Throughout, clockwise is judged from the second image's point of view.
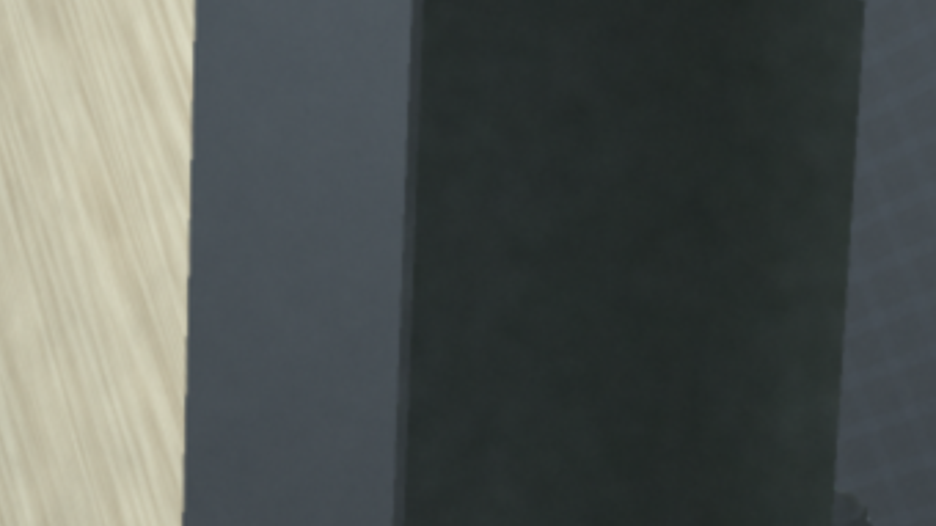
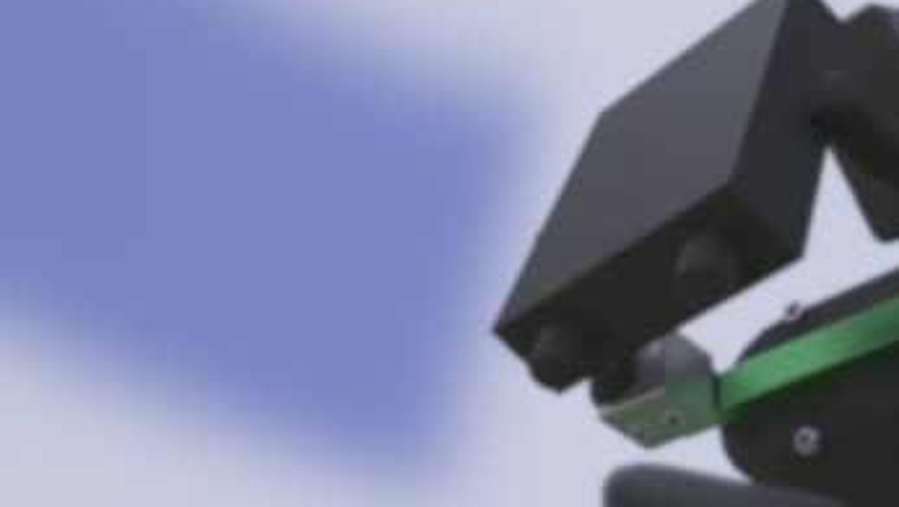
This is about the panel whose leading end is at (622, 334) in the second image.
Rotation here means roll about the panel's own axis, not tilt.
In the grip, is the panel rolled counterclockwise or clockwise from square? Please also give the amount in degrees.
Counterclockwise, 5.4°
